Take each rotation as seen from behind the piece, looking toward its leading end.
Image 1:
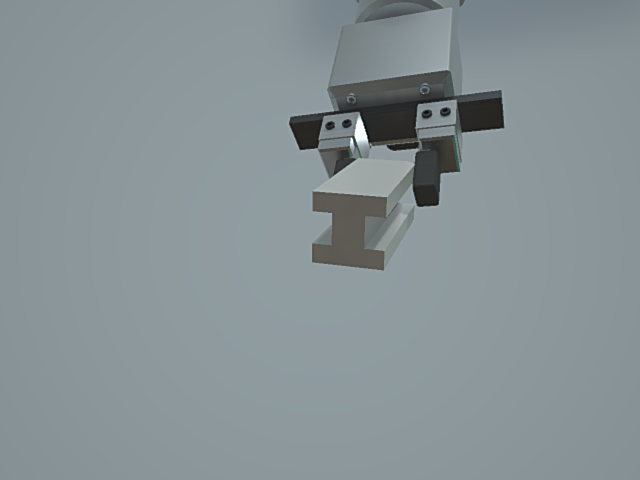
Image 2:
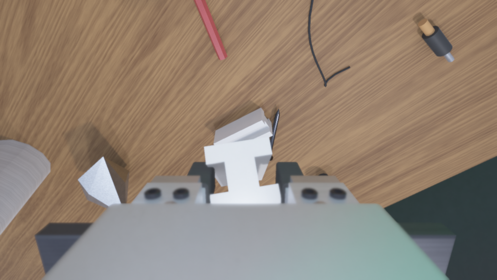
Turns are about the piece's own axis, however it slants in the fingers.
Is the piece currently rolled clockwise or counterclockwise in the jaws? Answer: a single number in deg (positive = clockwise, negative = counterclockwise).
-9
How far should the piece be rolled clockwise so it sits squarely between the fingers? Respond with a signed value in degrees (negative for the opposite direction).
9
